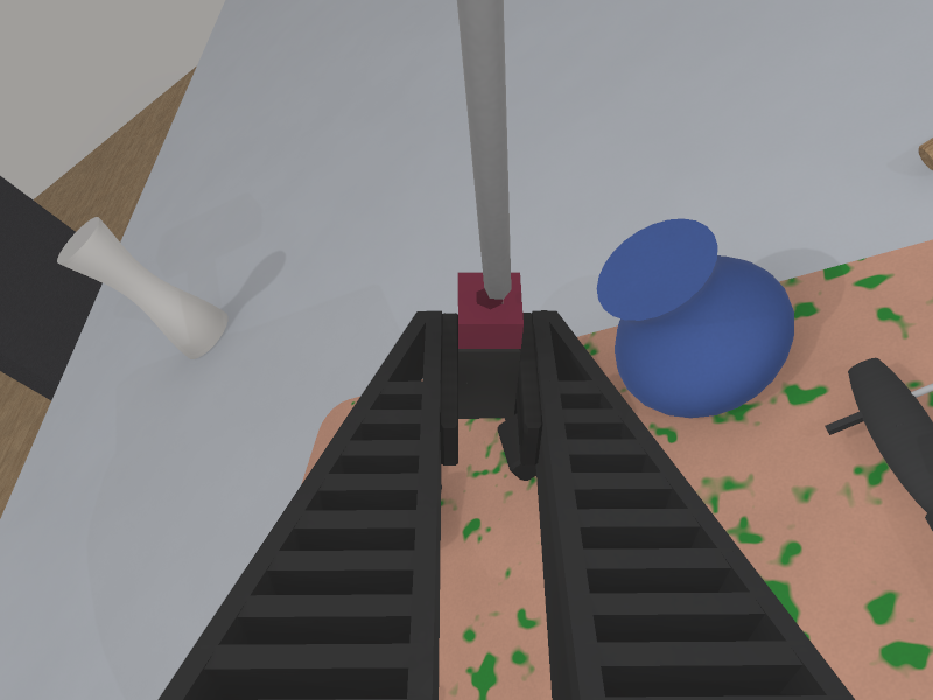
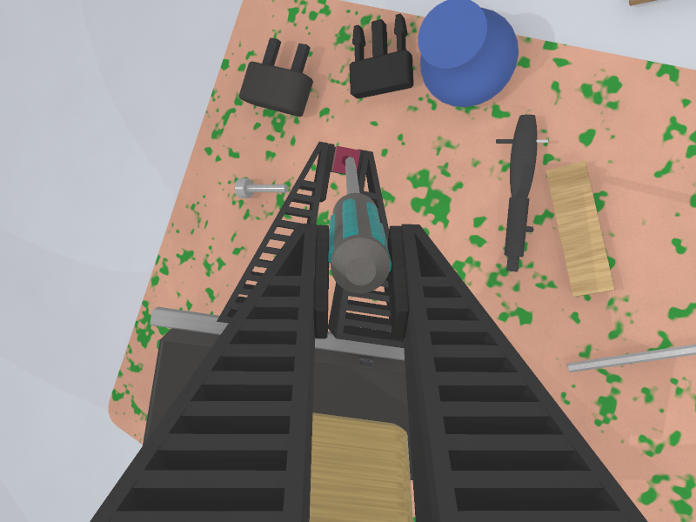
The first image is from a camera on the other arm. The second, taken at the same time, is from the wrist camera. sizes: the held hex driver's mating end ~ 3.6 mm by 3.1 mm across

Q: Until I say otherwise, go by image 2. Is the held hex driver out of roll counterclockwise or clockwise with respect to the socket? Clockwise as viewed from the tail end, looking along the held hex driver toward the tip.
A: Counterclockwise
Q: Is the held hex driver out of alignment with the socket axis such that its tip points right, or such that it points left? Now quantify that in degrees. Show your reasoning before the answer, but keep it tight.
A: Tip at [350, 161]
50 mm back along its center line: [353, 195]
If it were straight, that would be at [374, 158]
The difference has a component of 20.5 px left
At about 3.65 px/mm, that's 20.5 / 3.65 = 5.6 mm
Its tail end leans asin(5.6 / 50) = 6° that way, so its tip points right
=> Right, 6°
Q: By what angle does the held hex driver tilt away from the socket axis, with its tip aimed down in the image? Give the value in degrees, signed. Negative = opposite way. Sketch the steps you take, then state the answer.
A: Tip at [350, 161]
50 mm back along its center line: [353, 195]
If it were straight, that would be at [374, 158]
The difference has a component of 37.3 px down in the image
At about 3.73 px/mm, that's 37.3 / 3.73 = 10.0 mm
Its tail end leans asin(10.0 / 50) = 12° that way, so its tip points up in the image
=> -12
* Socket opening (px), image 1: [489, 297]
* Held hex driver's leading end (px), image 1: [497, 289]
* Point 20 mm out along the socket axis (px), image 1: [495, 182]
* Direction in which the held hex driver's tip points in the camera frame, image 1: [0.07, 0.40, 0.91]
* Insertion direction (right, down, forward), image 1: [-0.01, 0.59, 0.80]
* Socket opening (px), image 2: [346, 160]
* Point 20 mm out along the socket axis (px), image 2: [354, 159]
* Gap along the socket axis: 1.8 mm
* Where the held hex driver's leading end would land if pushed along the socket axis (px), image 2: [349, 161]
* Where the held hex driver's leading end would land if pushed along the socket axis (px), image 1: [497, 298]
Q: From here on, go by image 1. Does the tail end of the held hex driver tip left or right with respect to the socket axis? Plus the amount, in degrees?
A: Left, 3°
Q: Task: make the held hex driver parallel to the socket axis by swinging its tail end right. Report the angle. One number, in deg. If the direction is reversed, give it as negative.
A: 3
